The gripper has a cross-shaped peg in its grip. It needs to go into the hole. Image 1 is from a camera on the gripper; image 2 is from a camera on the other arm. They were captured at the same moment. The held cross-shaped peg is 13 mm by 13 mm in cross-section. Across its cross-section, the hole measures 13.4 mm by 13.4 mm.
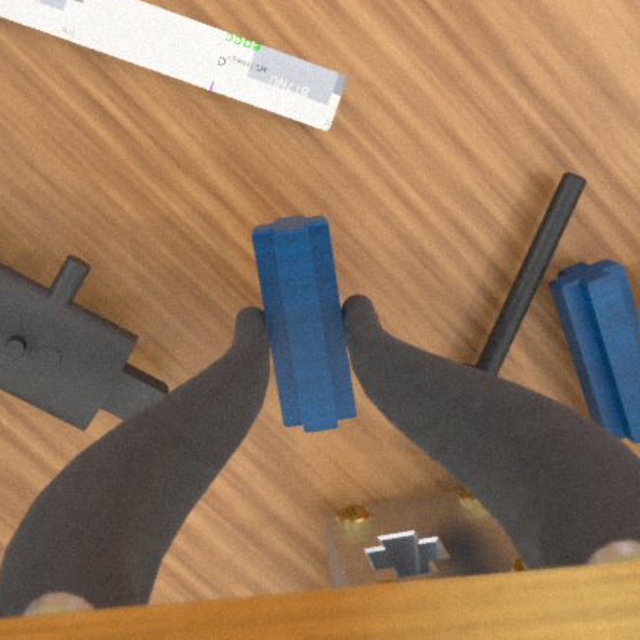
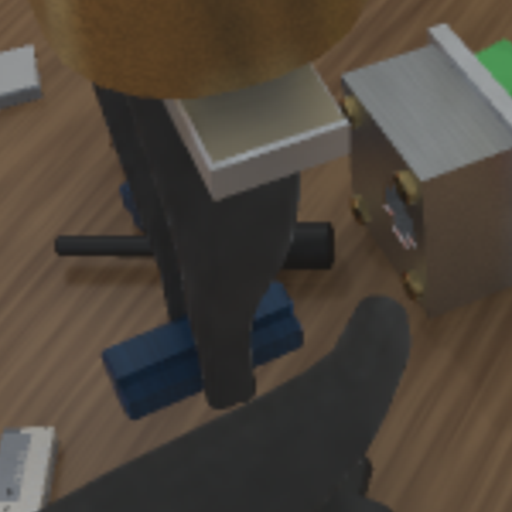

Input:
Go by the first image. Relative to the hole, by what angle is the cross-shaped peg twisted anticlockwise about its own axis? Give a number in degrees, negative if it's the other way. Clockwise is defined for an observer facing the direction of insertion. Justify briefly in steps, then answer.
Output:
Across its tip, its midline runs from (287, 421) to (352, 412)
Matched to the hole, that would run from (287, 423) to (351, 410)
So it's rolled about 8° clockwise
Answer: -8
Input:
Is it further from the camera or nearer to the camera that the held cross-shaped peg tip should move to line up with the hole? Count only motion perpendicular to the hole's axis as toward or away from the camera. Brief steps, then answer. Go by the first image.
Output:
The first image: tip at (319, 417), hole at (406, 553)
The second image: tip at (289, 311), hole at (397, 213)
Let g be the gap along the axis, d the offset away from the first image's camera, and s the offset to the right in the first image
s ≈ -13.1 mm
In the first image it looks 23.6 mm out along the axis: 0.85 g + 0.53 d + 0.02 s = 23.6
In the second image it looks 9.9 mm across the axis (down is positive): 0.55 d - 0.83 s = 9.9
Solving: g = 29.2 mm, d = -1.8 mm
Answer: Further
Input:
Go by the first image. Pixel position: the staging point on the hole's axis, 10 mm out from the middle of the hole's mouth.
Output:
(401, 504)
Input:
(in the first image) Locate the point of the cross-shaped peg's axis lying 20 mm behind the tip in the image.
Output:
(303, 311)
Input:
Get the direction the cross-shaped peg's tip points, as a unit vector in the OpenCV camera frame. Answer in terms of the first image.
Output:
[0.17, 0.96, 0.22]
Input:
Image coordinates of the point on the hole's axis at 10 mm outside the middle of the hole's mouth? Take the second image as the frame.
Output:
(352, 230)
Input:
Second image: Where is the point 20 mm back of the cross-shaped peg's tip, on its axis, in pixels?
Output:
(192, 353)
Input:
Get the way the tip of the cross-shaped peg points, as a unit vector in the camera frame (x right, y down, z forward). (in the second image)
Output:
[0.84, -0.36, 0.41]
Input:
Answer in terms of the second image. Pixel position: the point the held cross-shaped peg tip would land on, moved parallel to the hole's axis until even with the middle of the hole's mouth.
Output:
(428, 257)
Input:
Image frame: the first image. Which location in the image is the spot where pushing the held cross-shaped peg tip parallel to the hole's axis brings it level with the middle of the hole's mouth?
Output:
(336, 563)
